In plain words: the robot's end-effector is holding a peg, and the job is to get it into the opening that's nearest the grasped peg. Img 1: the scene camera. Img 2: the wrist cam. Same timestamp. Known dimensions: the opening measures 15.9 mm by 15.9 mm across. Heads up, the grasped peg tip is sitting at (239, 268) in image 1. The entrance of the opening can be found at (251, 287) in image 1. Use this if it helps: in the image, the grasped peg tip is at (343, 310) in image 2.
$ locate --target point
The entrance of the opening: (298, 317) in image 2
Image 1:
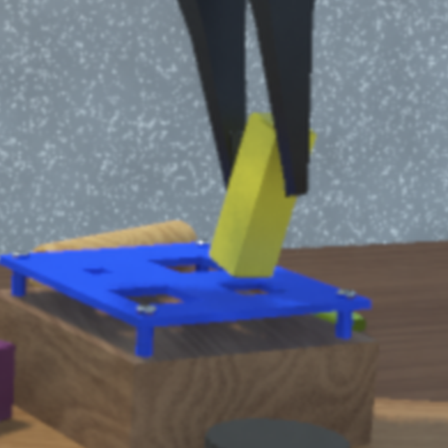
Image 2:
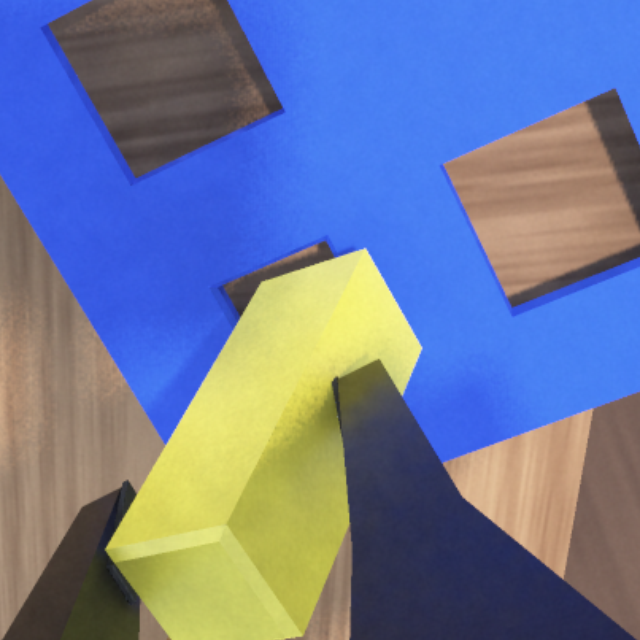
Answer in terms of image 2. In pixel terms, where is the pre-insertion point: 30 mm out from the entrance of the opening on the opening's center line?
(266, 430)
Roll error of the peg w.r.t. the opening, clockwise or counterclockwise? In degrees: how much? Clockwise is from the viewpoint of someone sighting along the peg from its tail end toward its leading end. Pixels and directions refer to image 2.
Counterclockwise, 1°
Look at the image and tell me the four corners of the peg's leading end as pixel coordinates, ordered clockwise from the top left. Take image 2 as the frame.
(275, 281), (364, 253), (413, 338), (324, 363)
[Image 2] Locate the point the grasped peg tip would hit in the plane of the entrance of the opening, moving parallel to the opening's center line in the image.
(347, 294)
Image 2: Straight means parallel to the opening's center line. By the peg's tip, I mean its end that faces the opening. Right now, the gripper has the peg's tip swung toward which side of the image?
Right
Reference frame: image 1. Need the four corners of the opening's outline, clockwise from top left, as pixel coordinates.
(217, 284), (258, 281), (286, 291), (244, 294)
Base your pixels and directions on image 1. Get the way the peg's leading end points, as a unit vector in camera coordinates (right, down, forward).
[-0.21, 0.89, 0.41]
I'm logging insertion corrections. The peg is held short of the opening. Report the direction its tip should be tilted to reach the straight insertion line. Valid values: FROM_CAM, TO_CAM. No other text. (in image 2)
FROM_CAM
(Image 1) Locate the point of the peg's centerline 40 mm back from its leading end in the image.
(274, 155)
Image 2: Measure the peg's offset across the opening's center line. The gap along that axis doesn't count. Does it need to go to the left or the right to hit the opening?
left
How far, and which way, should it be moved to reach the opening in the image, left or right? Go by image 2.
5.4 mm left
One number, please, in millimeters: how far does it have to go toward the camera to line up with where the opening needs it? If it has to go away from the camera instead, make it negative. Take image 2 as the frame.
-4.9 mm
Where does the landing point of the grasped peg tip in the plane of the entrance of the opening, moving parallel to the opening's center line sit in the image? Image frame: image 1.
(238, 283)
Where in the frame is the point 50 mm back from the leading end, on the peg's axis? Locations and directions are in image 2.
(204, 589)
